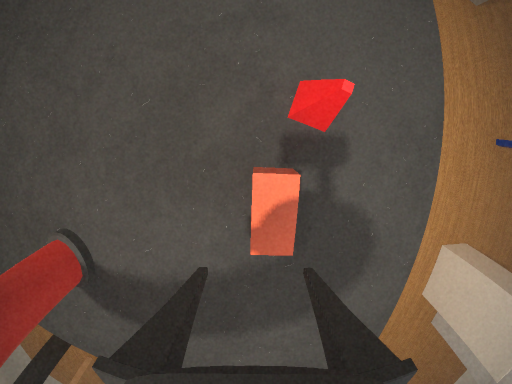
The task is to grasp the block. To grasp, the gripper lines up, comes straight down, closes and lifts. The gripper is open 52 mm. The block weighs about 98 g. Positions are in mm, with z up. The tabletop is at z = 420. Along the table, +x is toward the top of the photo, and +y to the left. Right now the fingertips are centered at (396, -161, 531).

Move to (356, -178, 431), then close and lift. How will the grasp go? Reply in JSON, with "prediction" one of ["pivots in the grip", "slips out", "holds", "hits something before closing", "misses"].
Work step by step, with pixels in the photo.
Open fingertips: (247, 249) and (297, 249)
Their height above the table: 11 mm
Way in: clear.
Between the pads: nothing. They close 6 mm to the side of it.
Answer: {"prediction": "misses"}
